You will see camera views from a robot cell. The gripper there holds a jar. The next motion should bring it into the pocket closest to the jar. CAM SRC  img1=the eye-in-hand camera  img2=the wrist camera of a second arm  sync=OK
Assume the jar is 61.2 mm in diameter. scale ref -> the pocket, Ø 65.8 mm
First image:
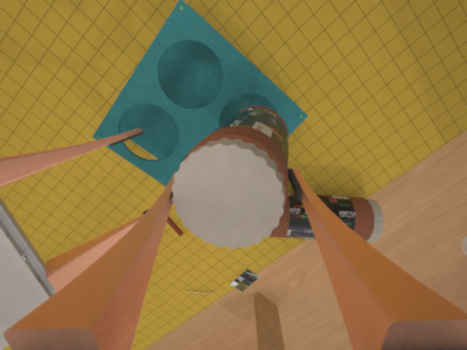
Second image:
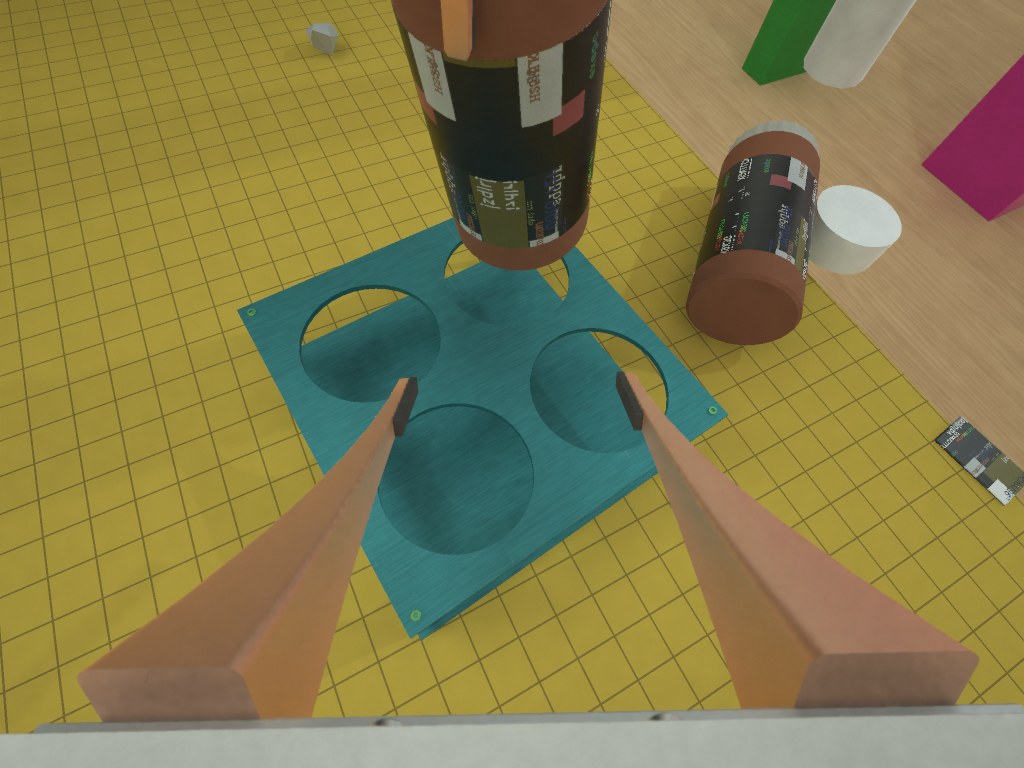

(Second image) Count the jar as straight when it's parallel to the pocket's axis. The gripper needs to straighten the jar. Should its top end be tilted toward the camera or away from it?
away

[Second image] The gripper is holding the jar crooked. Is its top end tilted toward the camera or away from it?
toward

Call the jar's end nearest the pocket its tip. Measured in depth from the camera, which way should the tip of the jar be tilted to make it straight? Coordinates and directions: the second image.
Toward the camera

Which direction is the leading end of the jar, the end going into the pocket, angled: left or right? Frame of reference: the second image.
right

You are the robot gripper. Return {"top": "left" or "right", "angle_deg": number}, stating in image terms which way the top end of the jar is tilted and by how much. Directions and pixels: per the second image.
{"top": "left", "angle_deg": 7}

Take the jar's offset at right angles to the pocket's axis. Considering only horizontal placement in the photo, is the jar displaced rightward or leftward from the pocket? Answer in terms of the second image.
It's displaced rightward.

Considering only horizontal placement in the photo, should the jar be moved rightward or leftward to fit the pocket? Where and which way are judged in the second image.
It should be moved leftward.

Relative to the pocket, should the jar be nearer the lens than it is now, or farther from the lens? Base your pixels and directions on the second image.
Nearer
